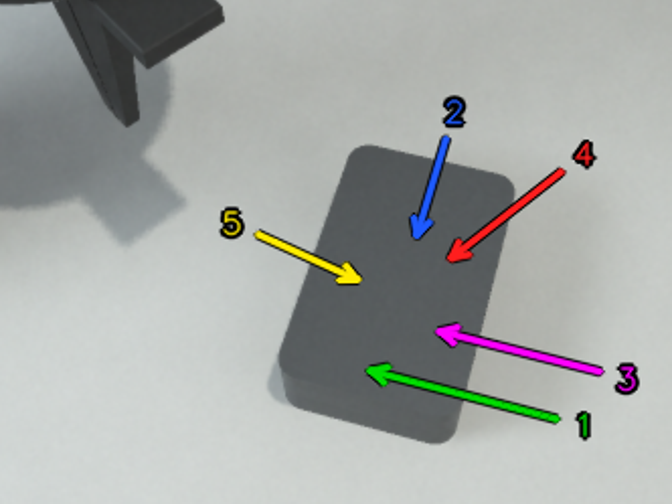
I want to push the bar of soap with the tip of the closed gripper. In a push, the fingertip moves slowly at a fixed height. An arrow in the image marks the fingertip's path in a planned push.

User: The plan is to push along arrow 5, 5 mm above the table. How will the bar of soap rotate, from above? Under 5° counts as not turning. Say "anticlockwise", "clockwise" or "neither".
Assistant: neither
